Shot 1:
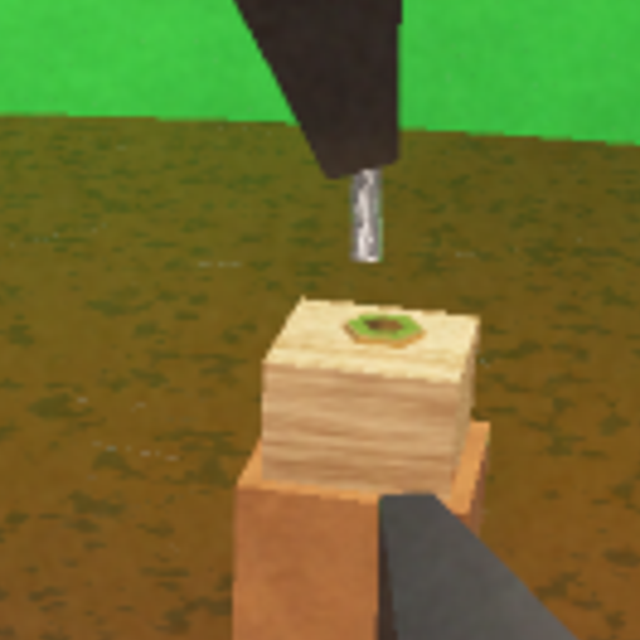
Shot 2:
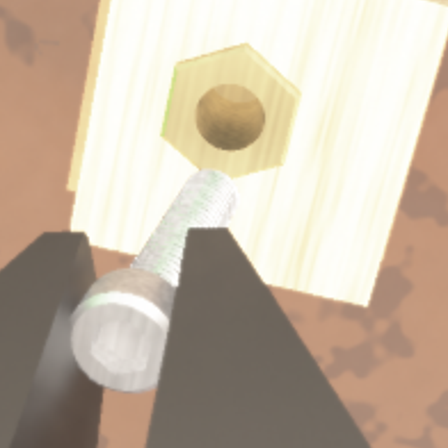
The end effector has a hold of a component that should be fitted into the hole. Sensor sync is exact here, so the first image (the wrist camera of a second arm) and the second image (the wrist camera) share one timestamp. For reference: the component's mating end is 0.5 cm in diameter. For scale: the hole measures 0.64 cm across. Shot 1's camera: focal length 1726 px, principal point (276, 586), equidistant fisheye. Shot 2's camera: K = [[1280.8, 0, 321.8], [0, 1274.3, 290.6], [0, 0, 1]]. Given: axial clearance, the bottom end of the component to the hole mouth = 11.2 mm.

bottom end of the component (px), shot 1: (366, 257)
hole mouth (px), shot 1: (384, 325)
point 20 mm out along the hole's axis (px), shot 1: (390, 207)
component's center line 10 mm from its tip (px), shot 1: (366, 196)
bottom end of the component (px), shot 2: (211, 194)
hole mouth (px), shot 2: (229, 117)
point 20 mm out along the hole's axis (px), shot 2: (213, 194)
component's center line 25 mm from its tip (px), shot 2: (126, 337)
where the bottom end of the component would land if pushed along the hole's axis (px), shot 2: (221, 152)
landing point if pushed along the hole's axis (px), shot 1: (363, 322)
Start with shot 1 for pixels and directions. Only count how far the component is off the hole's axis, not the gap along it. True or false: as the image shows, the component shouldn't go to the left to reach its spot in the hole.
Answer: True
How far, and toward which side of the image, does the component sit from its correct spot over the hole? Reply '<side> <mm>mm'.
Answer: left 3.4mm
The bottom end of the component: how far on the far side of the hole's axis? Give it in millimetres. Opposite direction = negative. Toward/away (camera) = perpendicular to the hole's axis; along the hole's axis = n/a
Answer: 0.6
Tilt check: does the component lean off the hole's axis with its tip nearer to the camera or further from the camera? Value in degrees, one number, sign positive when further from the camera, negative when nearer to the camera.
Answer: -9
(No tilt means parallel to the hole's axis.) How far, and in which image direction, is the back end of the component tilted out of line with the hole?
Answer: 3° to the left
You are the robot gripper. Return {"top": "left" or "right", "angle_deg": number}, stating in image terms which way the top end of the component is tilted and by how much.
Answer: {"top": "left", "angle_deg": 3}
